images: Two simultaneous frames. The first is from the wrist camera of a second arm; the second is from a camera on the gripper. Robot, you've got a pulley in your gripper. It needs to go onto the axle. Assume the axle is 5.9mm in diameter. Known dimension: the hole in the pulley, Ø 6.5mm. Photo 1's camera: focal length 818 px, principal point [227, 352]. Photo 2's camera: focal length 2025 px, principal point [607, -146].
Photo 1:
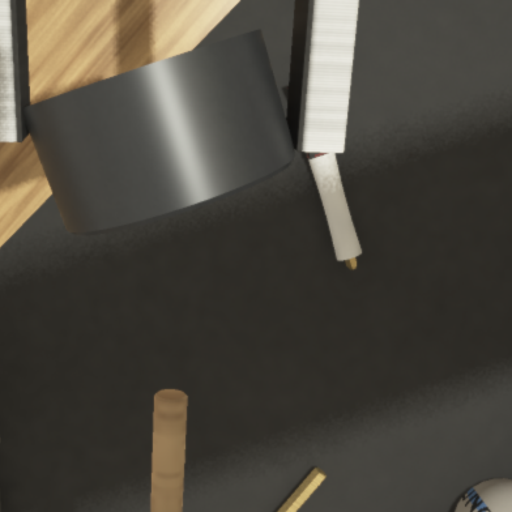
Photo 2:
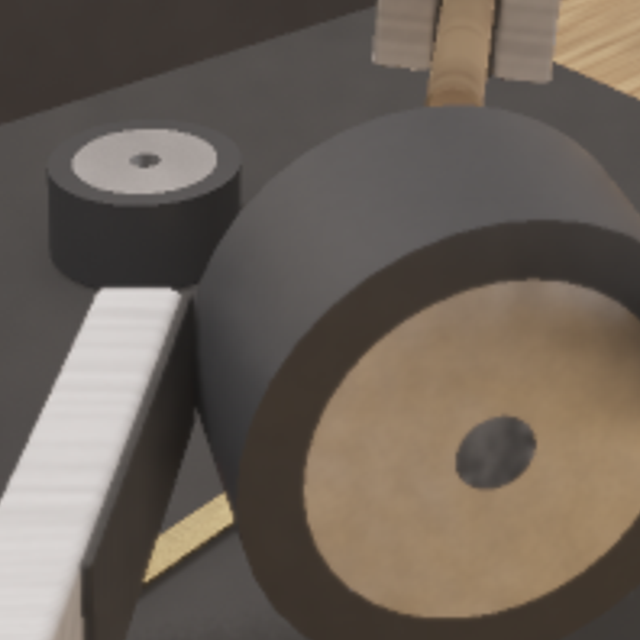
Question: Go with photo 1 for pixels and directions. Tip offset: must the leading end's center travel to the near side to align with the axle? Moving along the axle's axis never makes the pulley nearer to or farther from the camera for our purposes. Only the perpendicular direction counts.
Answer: Yes
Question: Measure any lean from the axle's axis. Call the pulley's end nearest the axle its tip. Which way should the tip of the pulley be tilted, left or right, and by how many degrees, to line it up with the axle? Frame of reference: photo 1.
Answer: Left, 21 degrees
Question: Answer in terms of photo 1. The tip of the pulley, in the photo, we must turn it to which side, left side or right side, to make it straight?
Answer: left
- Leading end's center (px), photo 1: [181, 194]
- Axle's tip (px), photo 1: [171, 394]
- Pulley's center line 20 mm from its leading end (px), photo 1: [141, 72]
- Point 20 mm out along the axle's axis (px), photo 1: [175, 283]
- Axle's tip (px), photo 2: [453, 111]
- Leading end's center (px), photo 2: [419, 313]
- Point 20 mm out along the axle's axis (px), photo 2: [439, 207]
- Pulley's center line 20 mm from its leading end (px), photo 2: [493, 449]
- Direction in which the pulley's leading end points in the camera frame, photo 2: [-0.36, -0.32, 0.88]
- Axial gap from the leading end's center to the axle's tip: 34.6 mm
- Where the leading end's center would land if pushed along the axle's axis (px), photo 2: [446, 130]
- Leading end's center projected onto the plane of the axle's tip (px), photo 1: [173, 389]
